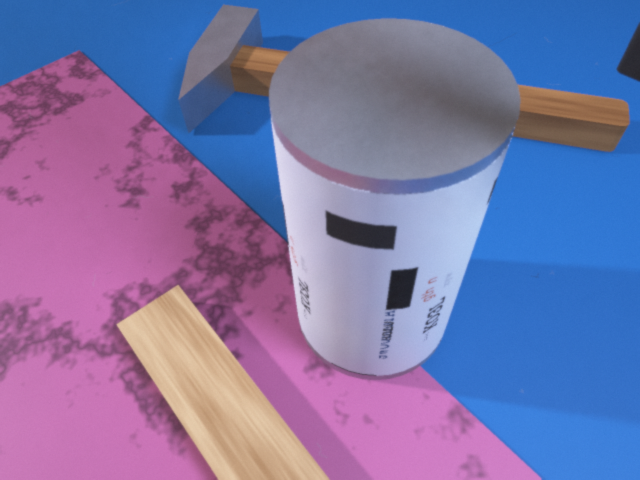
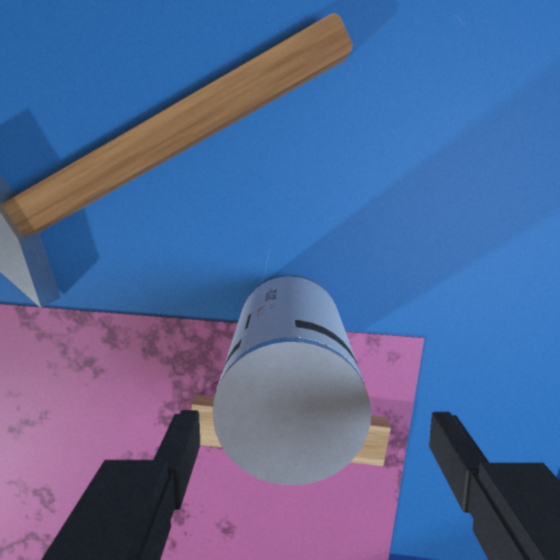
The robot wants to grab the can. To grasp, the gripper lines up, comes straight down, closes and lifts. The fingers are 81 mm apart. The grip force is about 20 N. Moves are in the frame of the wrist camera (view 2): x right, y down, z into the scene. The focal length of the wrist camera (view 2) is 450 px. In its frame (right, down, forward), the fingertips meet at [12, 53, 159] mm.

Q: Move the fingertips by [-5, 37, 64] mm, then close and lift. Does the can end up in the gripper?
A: No

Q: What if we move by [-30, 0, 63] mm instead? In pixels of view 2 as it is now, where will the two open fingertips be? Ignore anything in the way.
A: [161, 386] and [325, 387]

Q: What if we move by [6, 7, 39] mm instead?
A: [229, 416] and [413, 417]
